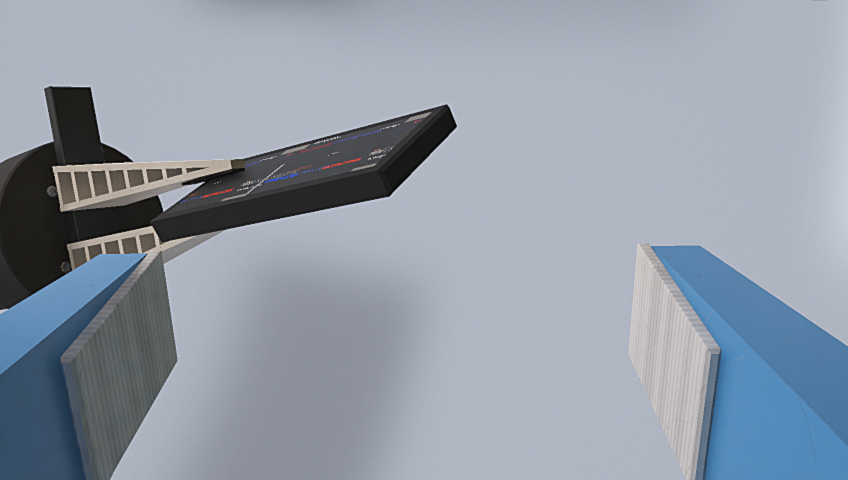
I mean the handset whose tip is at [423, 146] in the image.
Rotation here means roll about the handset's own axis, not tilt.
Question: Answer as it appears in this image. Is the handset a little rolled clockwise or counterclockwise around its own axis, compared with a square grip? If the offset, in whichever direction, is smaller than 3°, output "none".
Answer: Counterclockwise

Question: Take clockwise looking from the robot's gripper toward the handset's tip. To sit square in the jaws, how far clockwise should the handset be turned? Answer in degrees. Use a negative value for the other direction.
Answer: -24

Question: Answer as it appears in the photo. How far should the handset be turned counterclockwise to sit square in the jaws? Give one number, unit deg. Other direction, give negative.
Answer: -24

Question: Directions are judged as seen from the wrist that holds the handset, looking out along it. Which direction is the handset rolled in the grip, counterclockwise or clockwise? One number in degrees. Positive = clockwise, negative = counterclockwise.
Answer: 24
